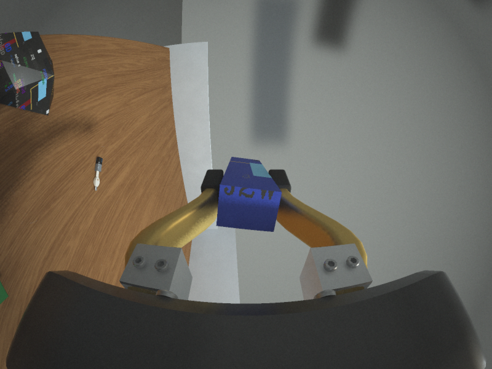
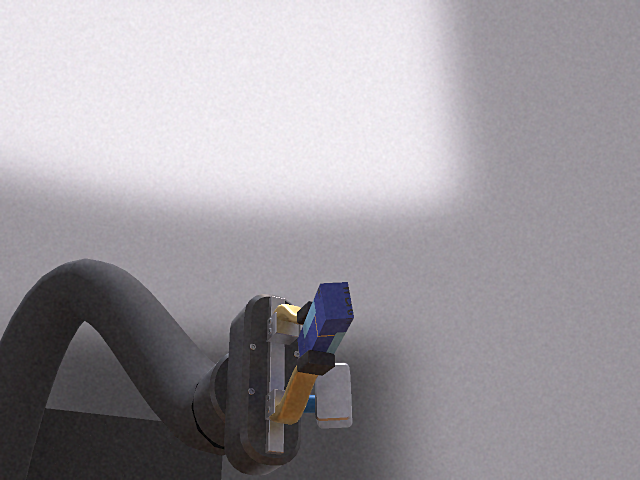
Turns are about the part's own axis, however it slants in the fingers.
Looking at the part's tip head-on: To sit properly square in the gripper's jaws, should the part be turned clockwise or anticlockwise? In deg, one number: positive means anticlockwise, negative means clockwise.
-8

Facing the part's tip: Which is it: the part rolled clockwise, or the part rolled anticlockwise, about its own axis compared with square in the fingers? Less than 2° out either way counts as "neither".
Anticlockwise
